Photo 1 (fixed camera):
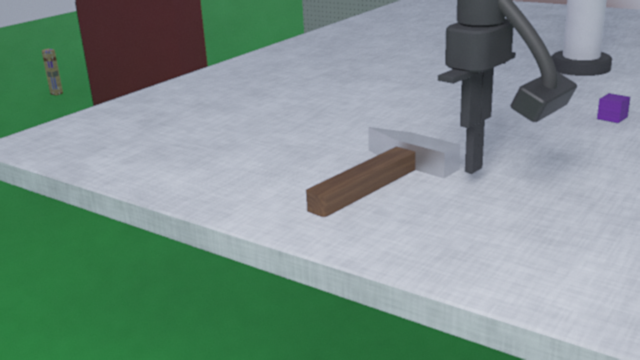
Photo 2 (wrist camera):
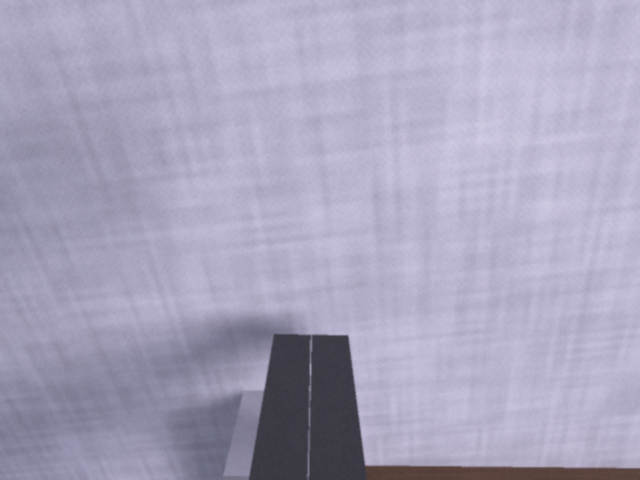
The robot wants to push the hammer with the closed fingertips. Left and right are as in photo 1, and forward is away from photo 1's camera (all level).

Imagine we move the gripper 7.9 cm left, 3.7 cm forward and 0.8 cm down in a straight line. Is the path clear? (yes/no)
no
